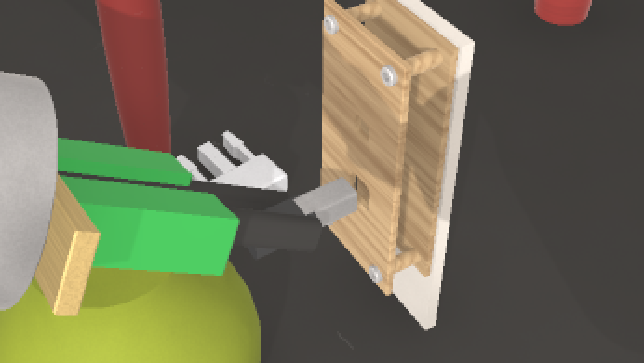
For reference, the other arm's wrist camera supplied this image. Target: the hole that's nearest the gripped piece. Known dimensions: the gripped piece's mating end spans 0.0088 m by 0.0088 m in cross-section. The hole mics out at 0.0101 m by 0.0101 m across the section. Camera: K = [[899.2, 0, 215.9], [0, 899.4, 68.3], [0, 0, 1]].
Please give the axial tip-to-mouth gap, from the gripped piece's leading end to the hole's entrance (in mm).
3.1 mm

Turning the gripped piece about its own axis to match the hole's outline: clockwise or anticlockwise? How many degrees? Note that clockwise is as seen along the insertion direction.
Unclear from this view: probably between 18 degrees clockwise and 13 degrees anticlockwise. A closer look or another angle would help.

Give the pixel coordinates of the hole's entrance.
(358, 190)

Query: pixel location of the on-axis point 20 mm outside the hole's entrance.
(303, 215)

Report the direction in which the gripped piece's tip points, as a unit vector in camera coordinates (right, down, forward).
[0.89, -0.35, 0.30]

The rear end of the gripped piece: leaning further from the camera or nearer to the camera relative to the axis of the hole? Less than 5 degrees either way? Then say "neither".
neither

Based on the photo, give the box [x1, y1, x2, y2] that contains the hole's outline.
[348, 169, 368, 212]

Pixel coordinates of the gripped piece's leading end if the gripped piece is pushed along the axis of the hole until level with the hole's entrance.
(358, 189)

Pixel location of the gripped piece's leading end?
(349, 193)

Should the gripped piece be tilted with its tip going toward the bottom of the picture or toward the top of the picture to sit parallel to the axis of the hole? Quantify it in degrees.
down, 1 degree

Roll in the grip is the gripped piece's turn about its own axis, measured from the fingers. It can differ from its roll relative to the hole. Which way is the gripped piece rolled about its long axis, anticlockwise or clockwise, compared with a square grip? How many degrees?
Hard to tell from this view: somewhere between 37 degrees clockwise and 7 degrees clockwise. A closer look or another angle would help.
